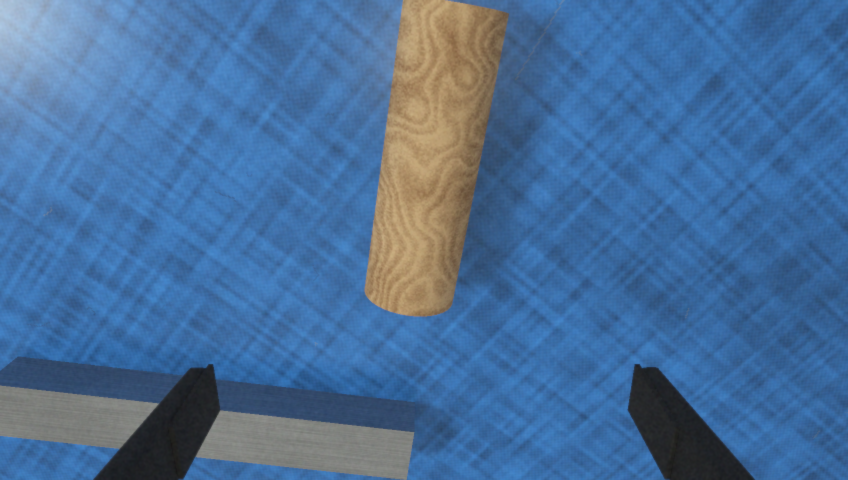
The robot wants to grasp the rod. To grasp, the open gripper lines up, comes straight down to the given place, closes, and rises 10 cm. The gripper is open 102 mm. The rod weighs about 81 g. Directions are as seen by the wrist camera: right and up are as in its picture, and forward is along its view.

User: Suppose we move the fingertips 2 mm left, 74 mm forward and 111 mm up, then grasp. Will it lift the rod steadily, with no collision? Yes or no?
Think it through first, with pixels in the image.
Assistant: Open fingertips: [283, 43] and [551, 43]
Their height above the table: 12 mm
Way in: clear.
The fingers overlap it by 26 mm from their tips.
Width at the pads: 38 mm
Once gripped, the pads press on it about 5° from head-on.
Weight: about 81 g
Center of mass: [430, 163], 46 mm horizontally from the middle of where it's gripped
The pads can hold that.
Answer: Yes

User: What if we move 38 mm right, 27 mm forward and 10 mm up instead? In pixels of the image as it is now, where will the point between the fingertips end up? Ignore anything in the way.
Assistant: [551, 328]

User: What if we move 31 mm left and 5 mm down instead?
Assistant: [296, 406]

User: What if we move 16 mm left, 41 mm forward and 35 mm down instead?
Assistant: [374, 462]

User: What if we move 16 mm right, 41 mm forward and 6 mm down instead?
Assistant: [473, 371]
